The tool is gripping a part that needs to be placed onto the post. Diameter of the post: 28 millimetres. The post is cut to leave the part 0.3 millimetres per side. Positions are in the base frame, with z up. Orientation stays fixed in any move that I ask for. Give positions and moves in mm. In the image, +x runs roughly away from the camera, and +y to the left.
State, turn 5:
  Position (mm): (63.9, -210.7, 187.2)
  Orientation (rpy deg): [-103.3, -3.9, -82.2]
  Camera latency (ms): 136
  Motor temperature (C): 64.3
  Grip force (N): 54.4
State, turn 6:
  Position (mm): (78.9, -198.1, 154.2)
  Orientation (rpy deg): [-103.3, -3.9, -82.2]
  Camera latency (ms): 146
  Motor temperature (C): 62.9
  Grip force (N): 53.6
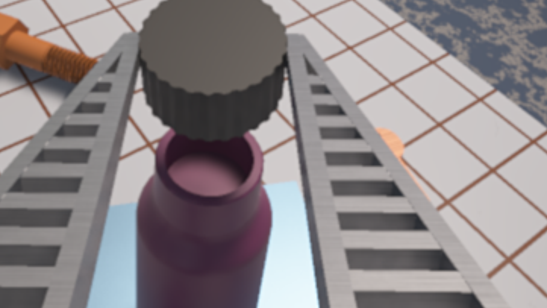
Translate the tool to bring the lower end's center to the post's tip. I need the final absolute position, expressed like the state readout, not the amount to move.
(80.7, -198.6, 125.9)
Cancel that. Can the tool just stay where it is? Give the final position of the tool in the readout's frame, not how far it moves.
(78.9, -198.1, 154.2)
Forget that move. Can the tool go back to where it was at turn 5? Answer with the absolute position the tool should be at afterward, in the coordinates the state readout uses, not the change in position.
(63.9, -210.7, 187.2)
